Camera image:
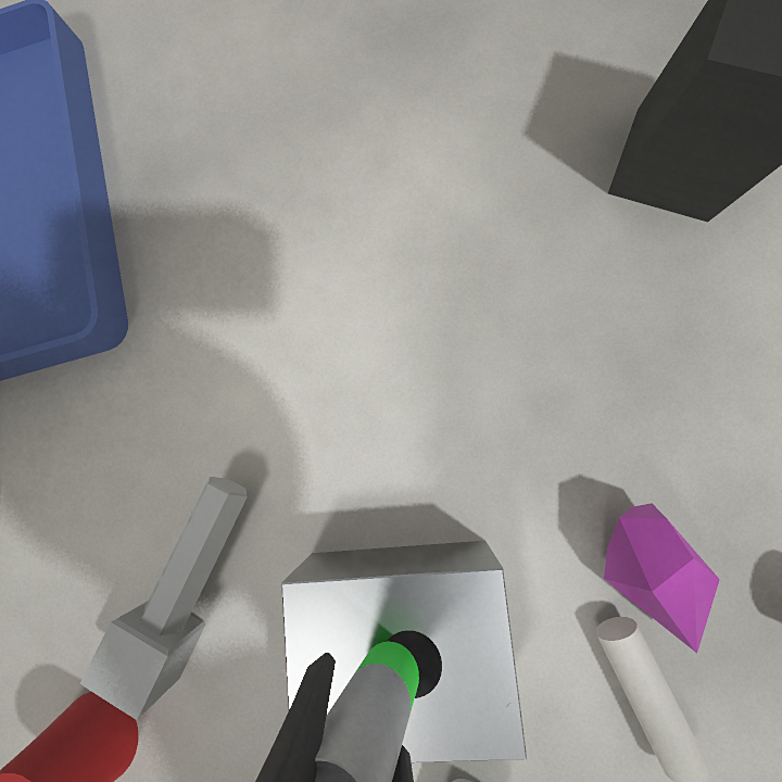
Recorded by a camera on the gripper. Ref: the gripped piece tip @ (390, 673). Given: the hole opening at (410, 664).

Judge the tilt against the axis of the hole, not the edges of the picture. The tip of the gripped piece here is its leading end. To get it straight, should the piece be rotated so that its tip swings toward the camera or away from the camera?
Toward the camera

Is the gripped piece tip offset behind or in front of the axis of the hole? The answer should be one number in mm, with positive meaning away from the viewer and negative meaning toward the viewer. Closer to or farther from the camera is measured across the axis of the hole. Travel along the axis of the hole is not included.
+2.3

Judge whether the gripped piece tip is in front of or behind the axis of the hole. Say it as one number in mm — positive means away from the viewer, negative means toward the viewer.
+2.3

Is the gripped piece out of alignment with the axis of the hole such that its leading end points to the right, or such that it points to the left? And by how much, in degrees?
7° right

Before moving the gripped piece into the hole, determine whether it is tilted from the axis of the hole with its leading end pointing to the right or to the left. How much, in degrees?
7° right
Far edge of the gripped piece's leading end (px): (386, 706)
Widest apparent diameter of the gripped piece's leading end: 67 px
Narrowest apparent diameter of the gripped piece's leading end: 56 px
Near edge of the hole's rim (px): (413, 630)
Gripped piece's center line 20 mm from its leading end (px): (372, 713)
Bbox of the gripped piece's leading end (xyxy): [362, 641, 419, 707]
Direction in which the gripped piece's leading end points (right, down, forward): [0.19, 0.26, 0.95]
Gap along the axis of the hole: 1.3 mm
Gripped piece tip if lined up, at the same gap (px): (410, 666)
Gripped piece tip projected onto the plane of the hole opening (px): (390, 670)
